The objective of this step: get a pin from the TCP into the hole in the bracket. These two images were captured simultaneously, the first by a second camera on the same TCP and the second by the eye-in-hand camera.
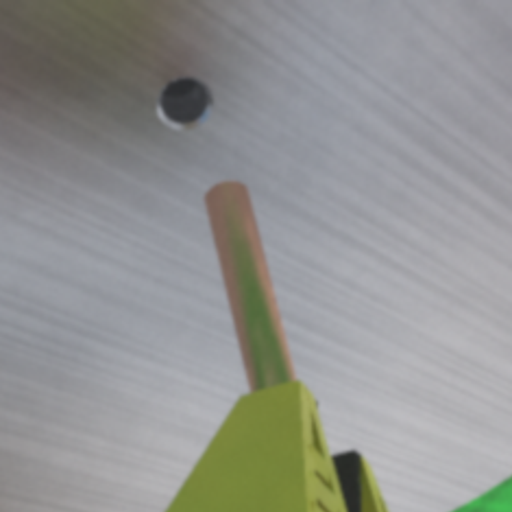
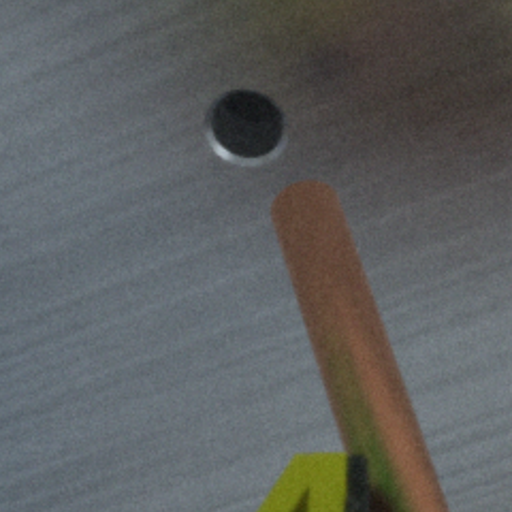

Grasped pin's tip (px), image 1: (225, 193)
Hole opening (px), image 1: (185, 104)
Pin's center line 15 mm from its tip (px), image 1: (258, 323)
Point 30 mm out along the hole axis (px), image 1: (250, 299)
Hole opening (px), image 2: (246, 128)
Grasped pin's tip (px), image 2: (304, 206)
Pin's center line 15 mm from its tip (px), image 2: (357, 366)
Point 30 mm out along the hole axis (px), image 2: (201, 396)
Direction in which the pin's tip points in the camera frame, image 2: [-0.26, -0.79, 0.55]
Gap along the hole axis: 10 mm
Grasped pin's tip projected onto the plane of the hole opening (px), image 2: (312, 130)
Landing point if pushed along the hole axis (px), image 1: (206, 137)

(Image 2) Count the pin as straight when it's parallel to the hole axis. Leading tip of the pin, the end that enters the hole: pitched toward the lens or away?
Toward the lens

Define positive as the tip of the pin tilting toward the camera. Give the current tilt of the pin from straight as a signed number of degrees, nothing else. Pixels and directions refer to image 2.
6

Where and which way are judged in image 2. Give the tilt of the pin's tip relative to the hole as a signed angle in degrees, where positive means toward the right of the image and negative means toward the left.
-17°

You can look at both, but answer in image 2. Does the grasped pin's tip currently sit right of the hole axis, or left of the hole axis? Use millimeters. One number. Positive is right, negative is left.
+5

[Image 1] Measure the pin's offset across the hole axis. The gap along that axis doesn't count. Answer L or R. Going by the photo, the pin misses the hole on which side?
R

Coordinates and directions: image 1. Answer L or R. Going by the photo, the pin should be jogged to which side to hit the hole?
L

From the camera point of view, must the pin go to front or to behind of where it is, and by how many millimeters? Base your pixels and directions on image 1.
To front, 4 mm
